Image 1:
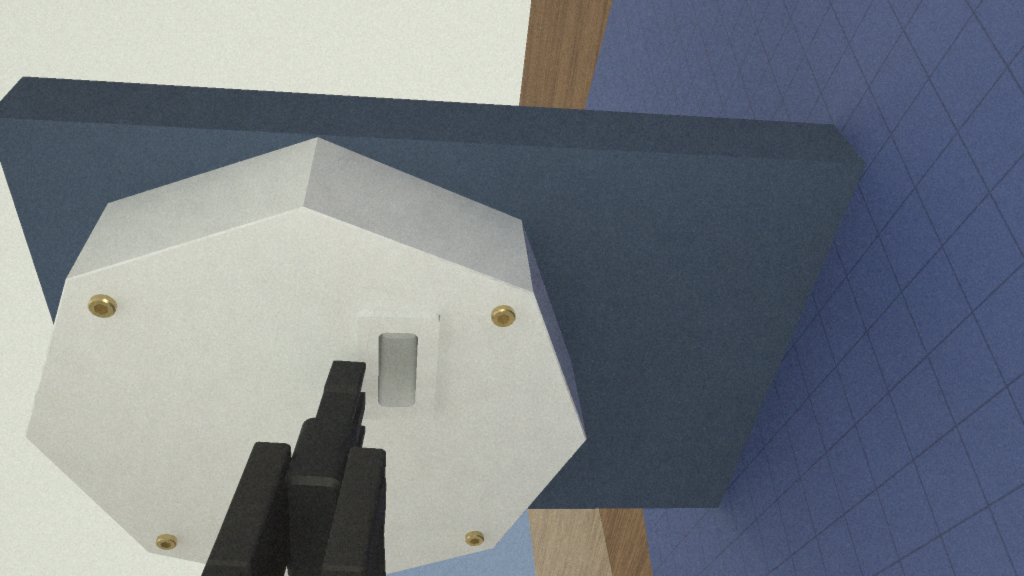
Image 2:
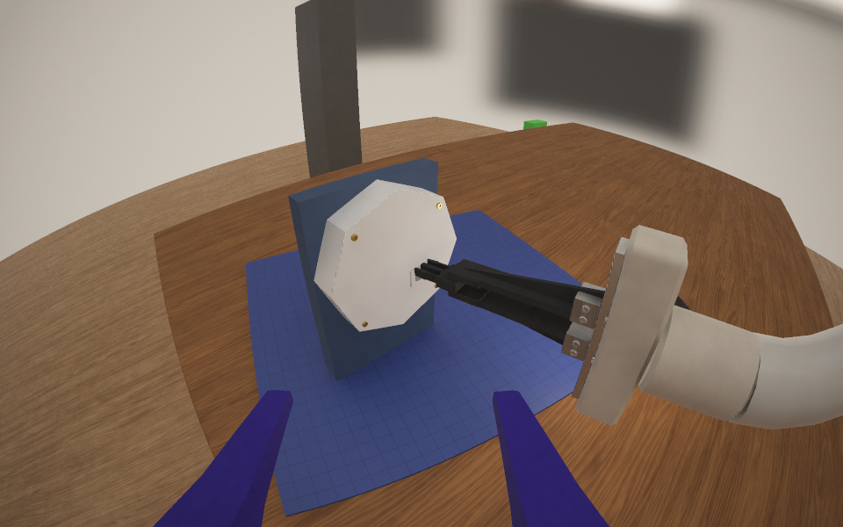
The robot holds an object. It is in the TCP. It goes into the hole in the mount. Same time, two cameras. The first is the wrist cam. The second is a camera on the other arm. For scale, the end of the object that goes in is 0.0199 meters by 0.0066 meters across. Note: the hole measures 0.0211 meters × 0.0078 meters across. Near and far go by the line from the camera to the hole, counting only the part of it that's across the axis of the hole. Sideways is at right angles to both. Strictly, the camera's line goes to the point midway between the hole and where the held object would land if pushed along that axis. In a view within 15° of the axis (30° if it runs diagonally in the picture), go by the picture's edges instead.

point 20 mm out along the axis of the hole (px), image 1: (394, 447)
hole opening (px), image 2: (425, 273)
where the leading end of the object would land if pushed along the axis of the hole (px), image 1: (350, 390)
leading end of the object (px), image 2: (421, 266)

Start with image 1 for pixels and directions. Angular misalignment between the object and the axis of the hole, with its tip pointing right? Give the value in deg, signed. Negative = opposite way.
5.0

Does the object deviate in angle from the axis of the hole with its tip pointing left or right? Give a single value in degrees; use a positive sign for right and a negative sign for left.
5.0
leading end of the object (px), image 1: (349, 397)
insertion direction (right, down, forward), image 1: [-0.08, -0.63, 0.77]
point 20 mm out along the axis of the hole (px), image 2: (442, 284)
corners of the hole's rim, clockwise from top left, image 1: (378, 332), (418, 333), (415, 407), (378, 406)

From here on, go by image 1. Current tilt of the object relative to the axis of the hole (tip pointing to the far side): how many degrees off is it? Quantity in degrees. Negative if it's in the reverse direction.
10.2
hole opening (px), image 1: (397, 371)
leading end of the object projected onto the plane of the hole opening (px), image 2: (420, 265)

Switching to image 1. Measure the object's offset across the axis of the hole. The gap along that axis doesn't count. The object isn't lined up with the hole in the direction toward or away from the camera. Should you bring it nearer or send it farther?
Nearer

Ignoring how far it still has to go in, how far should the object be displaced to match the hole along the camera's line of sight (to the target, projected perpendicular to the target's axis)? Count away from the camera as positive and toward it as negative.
-6 mm
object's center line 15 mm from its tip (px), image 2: (437, 272)

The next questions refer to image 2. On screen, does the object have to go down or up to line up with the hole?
Down

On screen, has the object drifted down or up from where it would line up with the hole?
Up
